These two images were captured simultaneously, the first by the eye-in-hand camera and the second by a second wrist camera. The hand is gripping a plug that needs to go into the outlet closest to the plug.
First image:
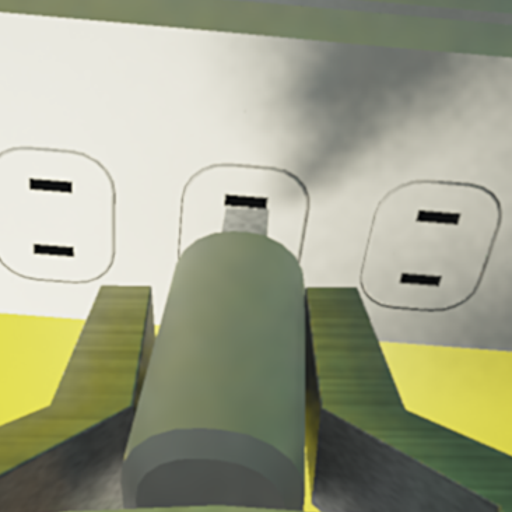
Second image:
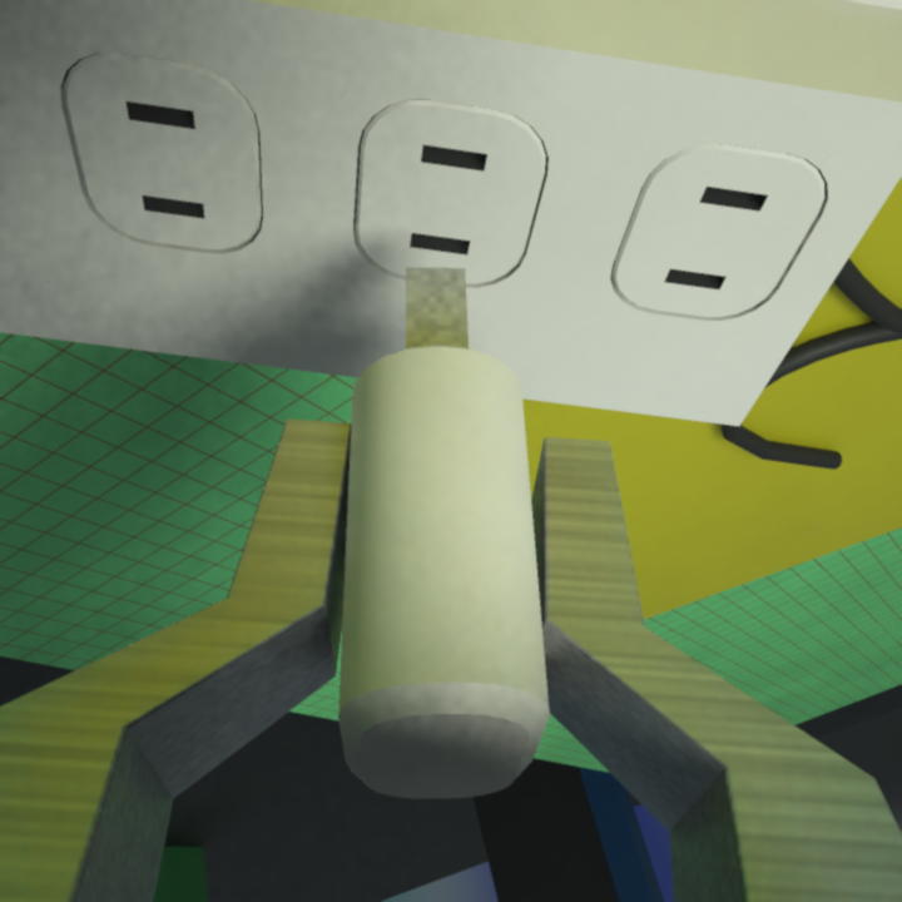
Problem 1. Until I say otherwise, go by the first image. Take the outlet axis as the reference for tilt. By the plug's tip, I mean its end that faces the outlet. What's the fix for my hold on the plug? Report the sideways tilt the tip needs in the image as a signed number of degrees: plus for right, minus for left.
-5°
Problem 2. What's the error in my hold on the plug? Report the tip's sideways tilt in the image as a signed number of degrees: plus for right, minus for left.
5°
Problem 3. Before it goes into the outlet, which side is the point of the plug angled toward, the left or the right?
It's angled toward the right.
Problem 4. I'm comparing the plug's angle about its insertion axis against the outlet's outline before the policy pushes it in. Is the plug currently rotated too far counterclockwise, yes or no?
Yes.
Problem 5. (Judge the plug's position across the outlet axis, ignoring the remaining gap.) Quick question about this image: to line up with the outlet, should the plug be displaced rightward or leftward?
It should be displaced leftward.
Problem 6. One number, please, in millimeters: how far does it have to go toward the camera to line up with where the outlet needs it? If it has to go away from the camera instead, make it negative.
-5 mm
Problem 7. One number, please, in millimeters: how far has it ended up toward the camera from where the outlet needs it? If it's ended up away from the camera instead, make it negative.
+5 mm
